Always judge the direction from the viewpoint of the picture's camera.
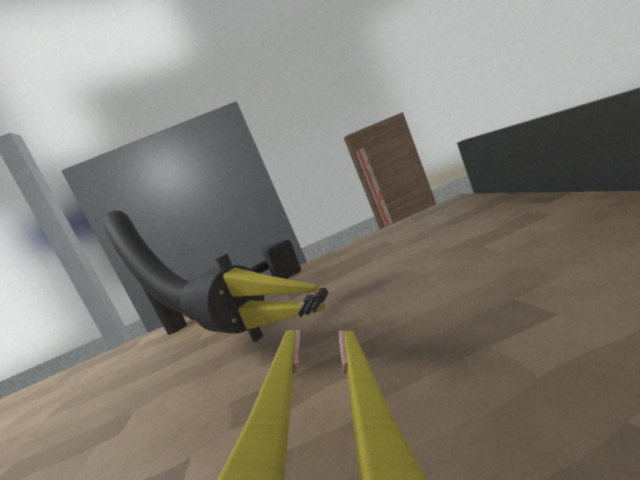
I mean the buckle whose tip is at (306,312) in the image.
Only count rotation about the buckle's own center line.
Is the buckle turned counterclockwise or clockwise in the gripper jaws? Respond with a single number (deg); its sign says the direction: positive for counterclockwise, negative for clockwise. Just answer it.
7
